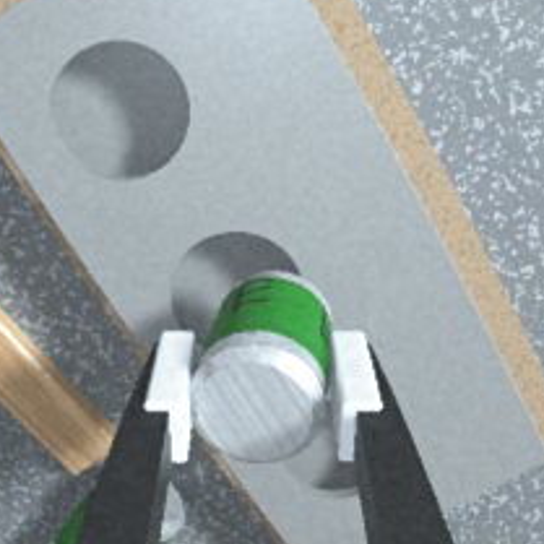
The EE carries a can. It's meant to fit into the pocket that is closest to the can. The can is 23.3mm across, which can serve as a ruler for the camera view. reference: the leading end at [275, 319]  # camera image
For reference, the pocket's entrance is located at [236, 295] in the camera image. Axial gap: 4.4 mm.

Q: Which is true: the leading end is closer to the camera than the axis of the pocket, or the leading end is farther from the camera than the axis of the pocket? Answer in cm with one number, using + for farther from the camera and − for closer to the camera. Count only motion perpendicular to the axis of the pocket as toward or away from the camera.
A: 0.34
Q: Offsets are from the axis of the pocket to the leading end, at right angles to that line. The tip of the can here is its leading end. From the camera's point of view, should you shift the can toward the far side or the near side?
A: The near side
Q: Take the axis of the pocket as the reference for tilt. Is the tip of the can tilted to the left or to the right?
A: The tip is tilted to the right.
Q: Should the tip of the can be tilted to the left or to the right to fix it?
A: The tip should be tilted to the left.
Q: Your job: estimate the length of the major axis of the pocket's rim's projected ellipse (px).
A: 135 px
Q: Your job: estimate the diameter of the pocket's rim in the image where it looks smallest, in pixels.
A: 123 px
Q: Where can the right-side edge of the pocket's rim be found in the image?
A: [304, 296]
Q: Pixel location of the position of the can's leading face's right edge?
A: [322, 322]
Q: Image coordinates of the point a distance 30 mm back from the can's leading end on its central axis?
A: [258, 394]
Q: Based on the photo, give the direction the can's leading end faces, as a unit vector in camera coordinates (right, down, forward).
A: [0.12, -0.34, 0.93]
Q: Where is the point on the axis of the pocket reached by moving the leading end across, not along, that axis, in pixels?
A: [236, 304]
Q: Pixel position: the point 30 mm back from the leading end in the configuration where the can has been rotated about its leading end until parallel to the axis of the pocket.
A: [279, 393]
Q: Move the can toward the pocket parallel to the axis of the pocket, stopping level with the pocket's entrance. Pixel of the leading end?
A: [275, 311]
